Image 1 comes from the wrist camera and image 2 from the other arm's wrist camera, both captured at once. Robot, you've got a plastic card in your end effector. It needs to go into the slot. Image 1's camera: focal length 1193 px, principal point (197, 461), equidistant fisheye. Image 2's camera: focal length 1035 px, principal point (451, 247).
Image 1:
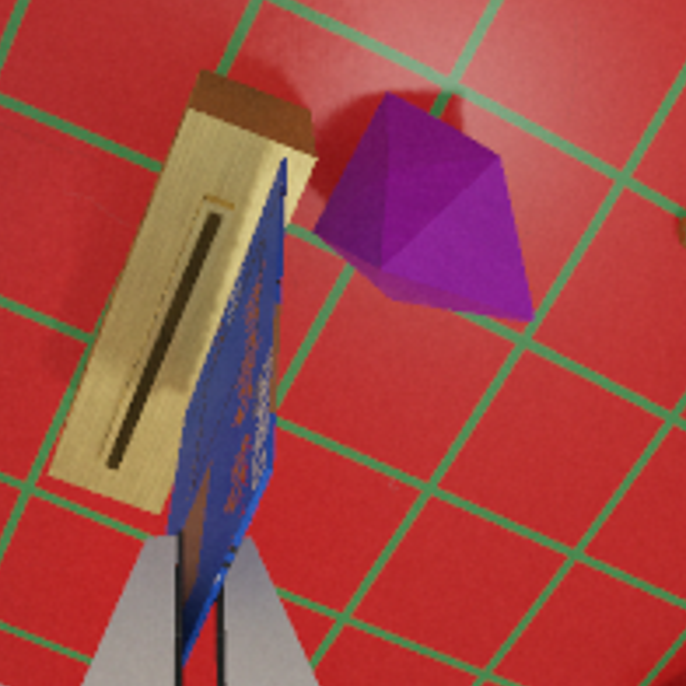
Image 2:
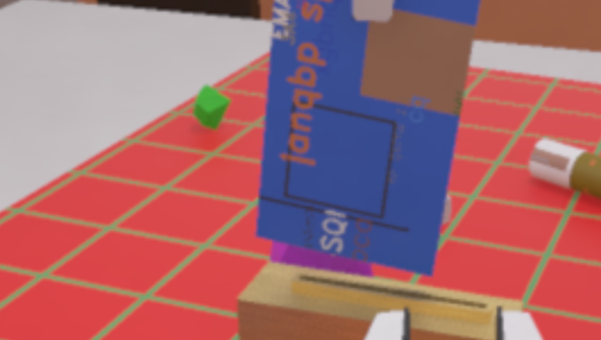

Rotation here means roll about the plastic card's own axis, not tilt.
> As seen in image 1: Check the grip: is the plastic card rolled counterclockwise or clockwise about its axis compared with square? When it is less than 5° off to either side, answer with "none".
clockwise
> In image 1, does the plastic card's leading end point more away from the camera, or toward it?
away
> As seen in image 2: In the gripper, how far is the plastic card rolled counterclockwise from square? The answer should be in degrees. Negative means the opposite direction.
-18
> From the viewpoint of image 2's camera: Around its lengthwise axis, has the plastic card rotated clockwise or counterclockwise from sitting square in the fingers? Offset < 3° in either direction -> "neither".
clockwise
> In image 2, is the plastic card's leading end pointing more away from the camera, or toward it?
away
